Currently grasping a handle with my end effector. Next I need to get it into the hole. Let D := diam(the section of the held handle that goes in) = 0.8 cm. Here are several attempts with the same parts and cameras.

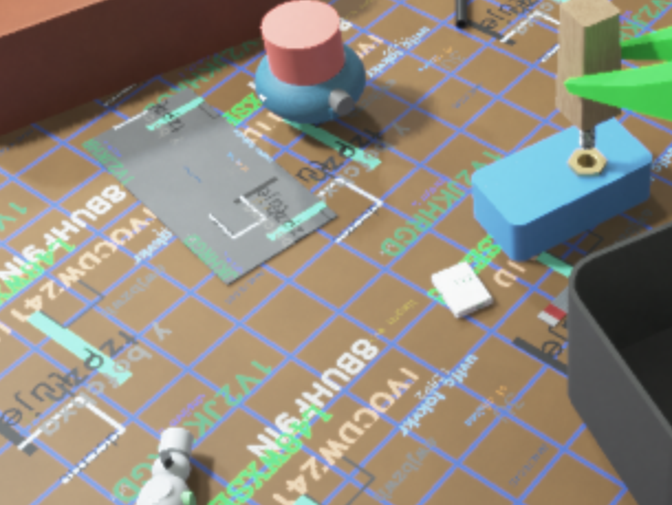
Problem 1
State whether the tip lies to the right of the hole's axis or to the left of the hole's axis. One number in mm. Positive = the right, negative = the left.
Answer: 0.0
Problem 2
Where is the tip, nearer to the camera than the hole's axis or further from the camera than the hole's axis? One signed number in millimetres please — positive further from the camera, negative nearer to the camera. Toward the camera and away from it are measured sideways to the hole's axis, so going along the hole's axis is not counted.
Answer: 0.0
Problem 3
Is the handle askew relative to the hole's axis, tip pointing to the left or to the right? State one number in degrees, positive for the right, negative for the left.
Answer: 0
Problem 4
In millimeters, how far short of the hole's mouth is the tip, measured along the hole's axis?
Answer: 10.6 mm

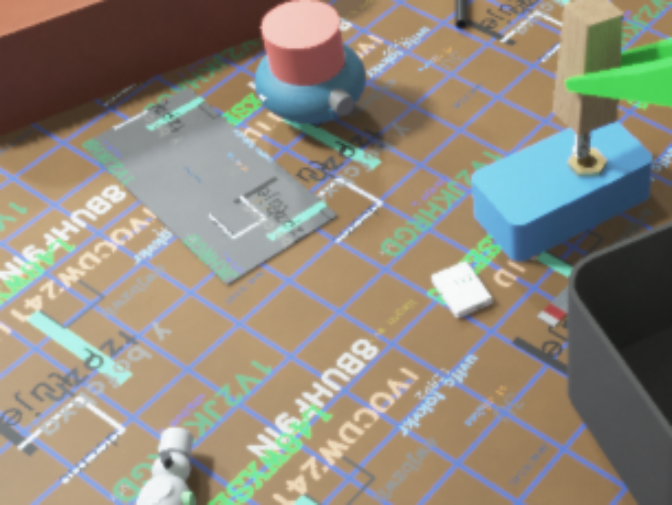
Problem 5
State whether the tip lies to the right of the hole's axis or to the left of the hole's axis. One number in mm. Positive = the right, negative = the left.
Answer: -2.8
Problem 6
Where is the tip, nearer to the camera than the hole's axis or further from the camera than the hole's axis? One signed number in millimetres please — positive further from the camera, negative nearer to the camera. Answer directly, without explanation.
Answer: 0.7
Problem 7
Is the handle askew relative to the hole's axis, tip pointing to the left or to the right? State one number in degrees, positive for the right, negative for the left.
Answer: -3
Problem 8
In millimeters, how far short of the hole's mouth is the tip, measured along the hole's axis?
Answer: 4.0 mm

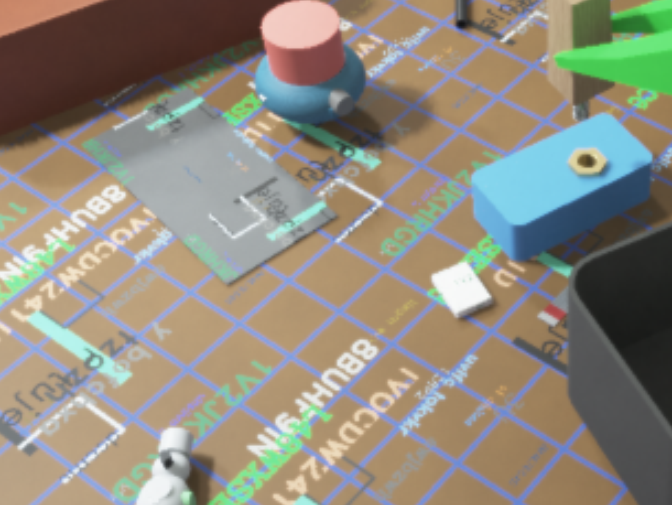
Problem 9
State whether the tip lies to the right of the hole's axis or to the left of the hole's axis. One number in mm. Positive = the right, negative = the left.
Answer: -3.3
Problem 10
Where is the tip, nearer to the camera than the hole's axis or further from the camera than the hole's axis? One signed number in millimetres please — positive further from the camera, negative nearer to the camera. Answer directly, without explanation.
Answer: 2.3
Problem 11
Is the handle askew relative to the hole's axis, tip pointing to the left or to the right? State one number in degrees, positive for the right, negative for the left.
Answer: 1
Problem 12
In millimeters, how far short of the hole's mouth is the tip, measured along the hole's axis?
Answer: 27.2 mm
